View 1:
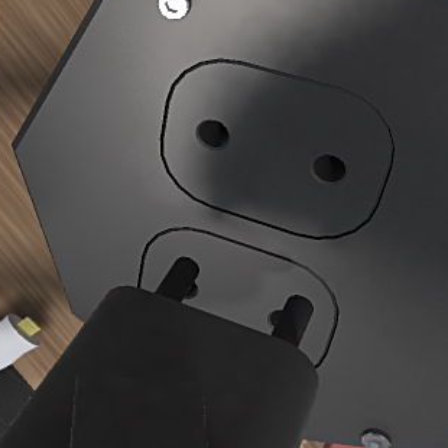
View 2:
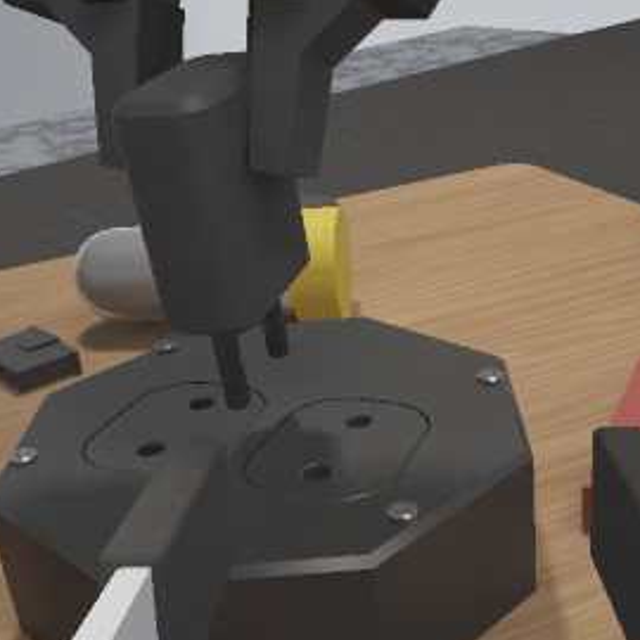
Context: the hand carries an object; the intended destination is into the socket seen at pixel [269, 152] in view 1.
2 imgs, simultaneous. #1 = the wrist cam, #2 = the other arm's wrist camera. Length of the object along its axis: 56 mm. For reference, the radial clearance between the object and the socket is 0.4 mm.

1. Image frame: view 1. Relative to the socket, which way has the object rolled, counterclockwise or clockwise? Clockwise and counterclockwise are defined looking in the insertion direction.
counterclockwise
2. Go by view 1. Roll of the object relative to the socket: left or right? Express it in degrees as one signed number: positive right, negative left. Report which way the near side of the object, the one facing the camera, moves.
-4
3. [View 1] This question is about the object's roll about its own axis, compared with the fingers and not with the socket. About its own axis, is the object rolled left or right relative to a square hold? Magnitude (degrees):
0°
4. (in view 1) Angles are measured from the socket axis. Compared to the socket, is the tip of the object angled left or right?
Right.
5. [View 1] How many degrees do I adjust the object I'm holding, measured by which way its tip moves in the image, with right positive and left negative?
-4°
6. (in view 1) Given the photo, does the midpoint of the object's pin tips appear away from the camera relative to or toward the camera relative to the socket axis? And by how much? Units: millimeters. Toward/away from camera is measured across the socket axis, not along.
away, 18.5 mm
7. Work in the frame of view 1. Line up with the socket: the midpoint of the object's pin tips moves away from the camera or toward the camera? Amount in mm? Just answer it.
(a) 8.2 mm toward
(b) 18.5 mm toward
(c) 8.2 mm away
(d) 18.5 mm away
b
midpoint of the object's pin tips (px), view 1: [243, 284]
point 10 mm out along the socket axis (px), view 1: [254, 185]
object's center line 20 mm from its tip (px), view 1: [198, 365]
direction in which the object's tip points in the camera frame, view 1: [0.47, -0.45, 0.76]
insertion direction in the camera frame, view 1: [0.41, -0.49, 0.77]
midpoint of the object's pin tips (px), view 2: [260, 378]
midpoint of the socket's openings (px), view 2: [176, 425]
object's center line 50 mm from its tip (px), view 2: [202, 110]
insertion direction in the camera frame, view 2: [0.08, 0.89, 0.45]
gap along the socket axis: 11.0 mm
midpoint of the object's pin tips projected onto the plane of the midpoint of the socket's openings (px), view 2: [268, 430]
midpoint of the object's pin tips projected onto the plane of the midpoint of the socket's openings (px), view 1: [259, 244]
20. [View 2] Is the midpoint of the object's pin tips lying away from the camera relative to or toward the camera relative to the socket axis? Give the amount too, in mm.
toward, 8.8 mm
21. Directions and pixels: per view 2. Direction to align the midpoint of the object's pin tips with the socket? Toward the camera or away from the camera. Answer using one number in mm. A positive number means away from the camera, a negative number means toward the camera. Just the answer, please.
+8.8
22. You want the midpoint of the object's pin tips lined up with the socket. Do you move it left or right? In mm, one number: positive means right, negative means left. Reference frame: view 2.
-16.9
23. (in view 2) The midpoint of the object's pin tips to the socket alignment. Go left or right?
left
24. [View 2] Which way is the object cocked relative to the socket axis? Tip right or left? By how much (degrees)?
right, 3°
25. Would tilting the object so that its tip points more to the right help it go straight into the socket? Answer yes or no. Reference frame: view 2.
no
